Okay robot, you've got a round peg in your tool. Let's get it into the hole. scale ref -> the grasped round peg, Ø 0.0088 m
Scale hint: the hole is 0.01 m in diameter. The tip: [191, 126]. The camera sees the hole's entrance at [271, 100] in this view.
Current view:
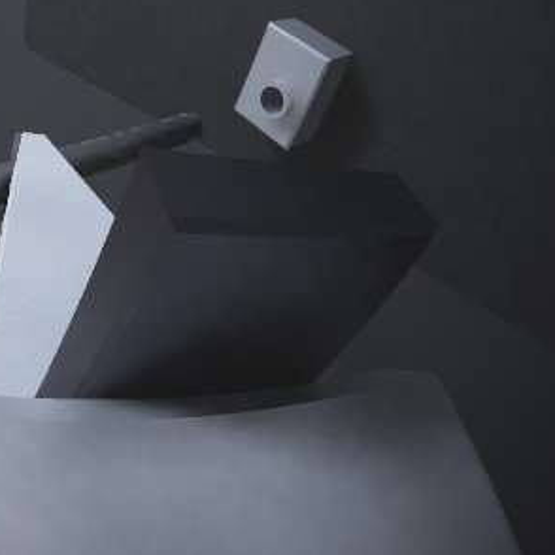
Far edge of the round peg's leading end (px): [181, 130]
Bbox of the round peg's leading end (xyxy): [180, 112, 203, 141]
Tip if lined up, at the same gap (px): [192, 127]
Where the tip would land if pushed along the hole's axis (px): [270, 99]
